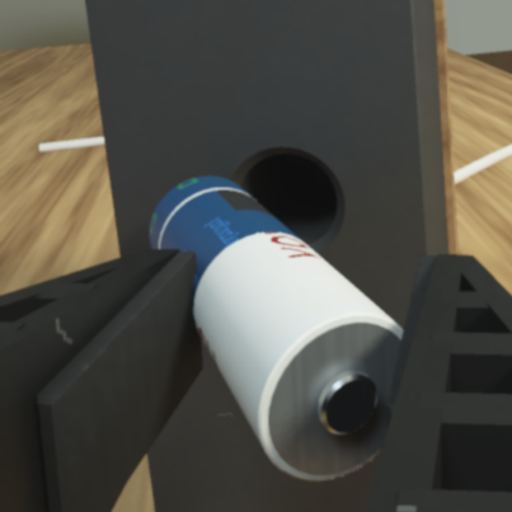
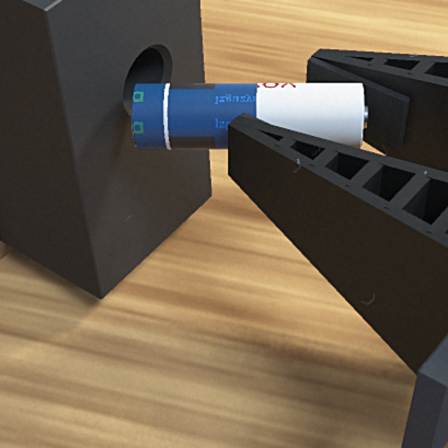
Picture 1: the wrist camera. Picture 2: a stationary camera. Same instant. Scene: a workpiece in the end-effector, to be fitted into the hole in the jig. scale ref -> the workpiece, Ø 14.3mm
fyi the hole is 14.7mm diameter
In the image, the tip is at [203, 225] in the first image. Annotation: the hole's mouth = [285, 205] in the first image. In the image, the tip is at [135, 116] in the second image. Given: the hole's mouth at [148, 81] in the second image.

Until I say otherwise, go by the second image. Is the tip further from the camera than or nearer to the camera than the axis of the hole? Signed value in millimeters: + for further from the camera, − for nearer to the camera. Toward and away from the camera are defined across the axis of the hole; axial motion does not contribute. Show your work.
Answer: The second image: tip at [135, 116], hole at [148, 81]
The first image: tip at [203, 225], hole at [285, 205]
Let g be the gap along the axis, d the offset away from the second image's camera, and s the offset downward in the second image
s ≈ 8.2 mm
In the second image it looks 0.5 mm out along the axis: 0.83 g + 0.55 d - 0.01 s = 0.5
In the first image it looks -7.4 mm across the axis (right is positive): 0.99 d - 0.12 s = -7.4
Solving: g = 5.0 mm, d = -6.5 mm
Final answer: -6.5

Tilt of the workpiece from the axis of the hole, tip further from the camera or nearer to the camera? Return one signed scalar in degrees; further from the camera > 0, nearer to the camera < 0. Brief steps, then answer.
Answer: If it were straight, the workpiece would be seen about 57° from end-on
It's seen about 81° from end-on
Its back end leans 81 - 57 = 24° further from the camera, so its tip points nearer to the camera
Final answer: -24

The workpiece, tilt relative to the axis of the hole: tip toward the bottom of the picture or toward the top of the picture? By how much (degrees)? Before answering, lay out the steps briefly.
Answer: Tip at [135, 116]
50 mm back along its center line: [362, 116]
If it were straight, that would be at [324, 207]
The difference has a component of 101.8 px toward the top of the picture
At about 4.81 px/mm, that's 101.8 / 4.81 = 21.2 mm
Its back end leans asin(21.2 / 50) = 25° that way, so its tip points toward the bottom of the picture
Final answer: down, 25°
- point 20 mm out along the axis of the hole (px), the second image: [217, 114]
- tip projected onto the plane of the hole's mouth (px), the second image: [118, 108]
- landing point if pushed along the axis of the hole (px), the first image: [216, 212]

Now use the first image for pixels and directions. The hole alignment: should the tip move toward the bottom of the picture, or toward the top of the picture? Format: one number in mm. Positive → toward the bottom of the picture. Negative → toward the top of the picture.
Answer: -1.3
